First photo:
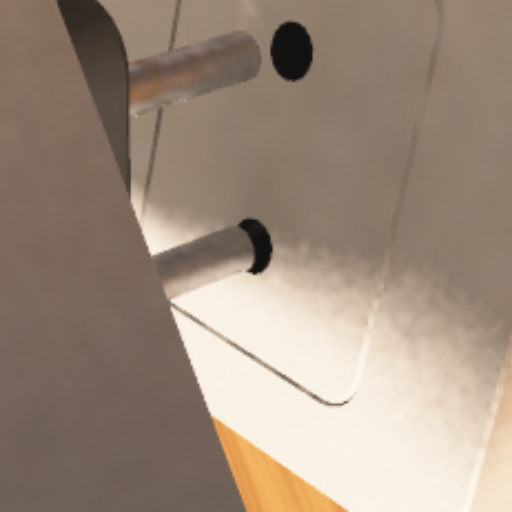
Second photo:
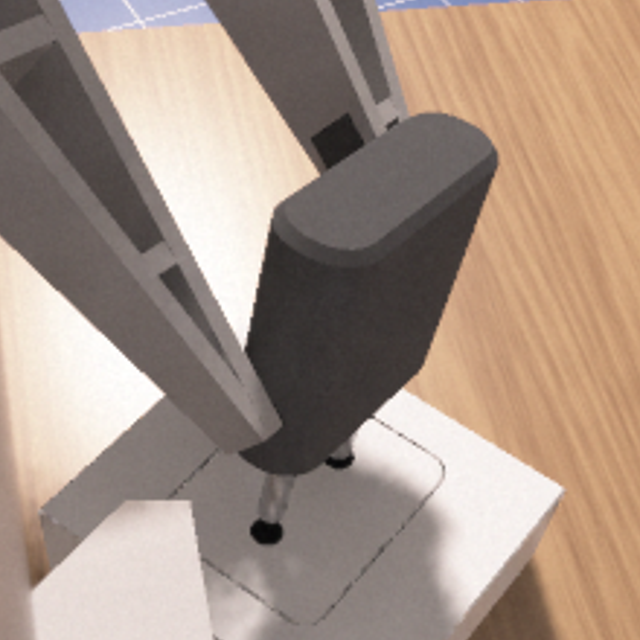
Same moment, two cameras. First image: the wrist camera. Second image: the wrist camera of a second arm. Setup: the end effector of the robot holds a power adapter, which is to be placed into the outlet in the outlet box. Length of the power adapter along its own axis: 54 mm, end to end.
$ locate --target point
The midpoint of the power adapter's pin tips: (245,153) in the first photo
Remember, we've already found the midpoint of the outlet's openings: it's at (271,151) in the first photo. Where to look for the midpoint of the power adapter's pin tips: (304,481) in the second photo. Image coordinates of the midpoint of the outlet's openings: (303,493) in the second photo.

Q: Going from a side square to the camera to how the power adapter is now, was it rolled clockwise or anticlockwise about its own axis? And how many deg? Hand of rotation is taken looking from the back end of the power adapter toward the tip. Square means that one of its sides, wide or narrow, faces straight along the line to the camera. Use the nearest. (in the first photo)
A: clockwise, 32°
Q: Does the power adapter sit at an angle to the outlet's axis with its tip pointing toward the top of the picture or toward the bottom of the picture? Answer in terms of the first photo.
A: up
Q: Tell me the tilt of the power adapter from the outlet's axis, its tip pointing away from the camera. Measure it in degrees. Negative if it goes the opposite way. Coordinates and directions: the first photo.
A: -5
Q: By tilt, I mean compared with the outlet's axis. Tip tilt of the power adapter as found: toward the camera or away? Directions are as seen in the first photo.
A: As found, the tip is tilted 5° toward the camera.
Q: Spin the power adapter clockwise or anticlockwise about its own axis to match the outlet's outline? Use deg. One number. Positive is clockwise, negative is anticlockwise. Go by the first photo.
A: +1
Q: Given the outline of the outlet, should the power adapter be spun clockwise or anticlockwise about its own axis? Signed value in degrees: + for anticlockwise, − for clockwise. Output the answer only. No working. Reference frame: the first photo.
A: -1
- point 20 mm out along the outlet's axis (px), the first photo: (100,172)
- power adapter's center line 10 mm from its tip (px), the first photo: (158,183)
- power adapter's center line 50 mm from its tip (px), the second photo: (387,201)
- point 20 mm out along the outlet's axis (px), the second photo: (315,413)
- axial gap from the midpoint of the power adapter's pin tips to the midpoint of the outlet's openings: 3.2 mm
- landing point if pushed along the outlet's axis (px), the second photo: (303,493)
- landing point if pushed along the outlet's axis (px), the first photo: (271,150)
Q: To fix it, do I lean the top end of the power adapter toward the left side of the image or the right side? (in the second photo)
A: Left side
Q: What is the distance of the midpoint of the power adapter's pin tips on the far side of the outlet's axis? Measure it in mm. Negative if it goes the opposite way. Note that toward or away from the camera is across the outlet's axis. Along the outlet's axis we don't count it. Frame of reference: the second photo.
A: -0.1
